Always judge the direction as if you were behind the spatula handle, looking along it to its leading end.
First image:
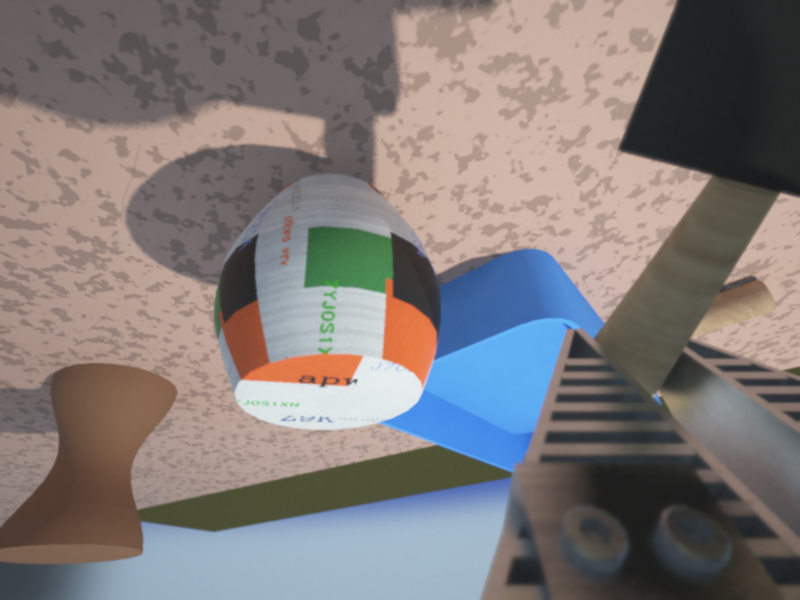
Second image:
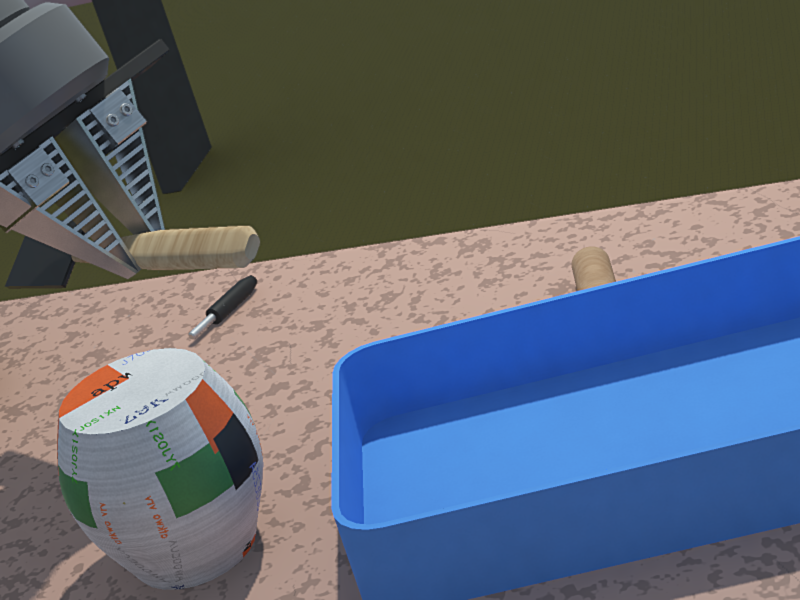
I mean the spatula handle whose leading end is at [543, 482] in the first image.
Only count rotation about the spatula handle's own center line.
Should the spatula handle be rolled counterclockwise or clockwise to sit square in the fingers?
counterclockwise
